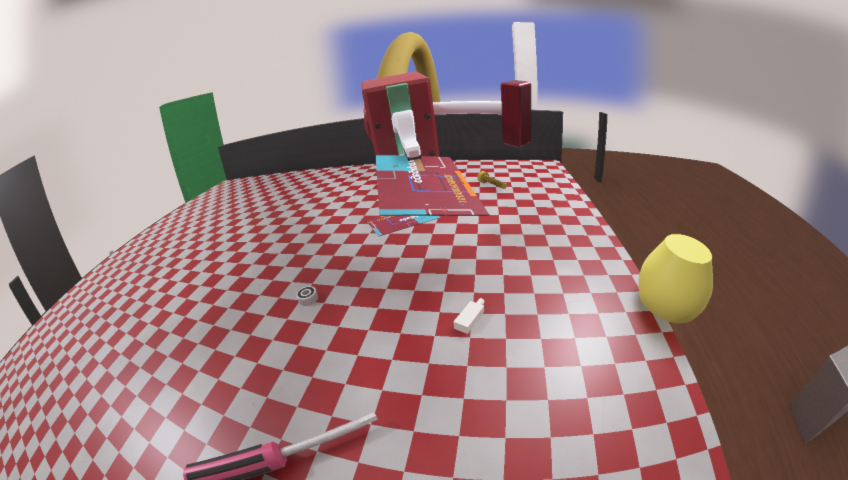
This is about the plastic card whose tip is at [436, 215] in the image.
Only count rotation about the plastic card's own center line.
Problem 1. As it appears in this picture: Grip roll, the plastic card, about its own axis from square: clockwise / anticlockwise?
clockwise

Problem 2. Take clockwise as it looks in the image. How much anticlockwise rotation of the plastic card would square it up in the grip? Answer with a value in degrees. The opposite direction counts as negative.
13
